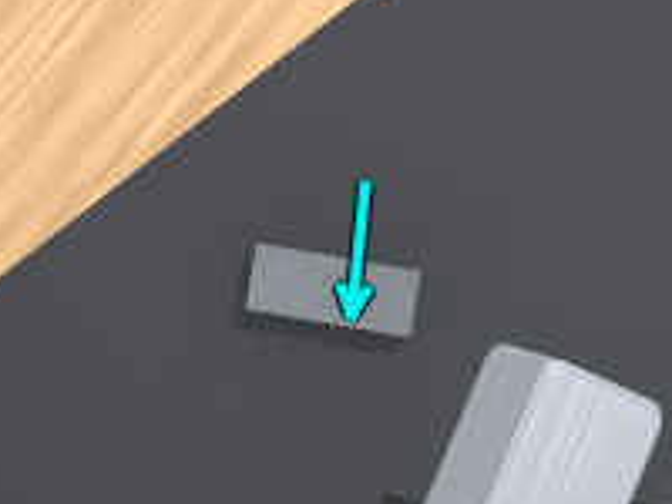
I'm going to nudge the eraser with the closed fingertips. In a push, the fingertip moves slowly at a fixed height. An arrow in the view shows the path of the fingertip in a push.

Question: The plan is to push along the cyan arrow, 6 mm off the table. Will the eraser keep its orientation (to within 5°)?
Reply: No
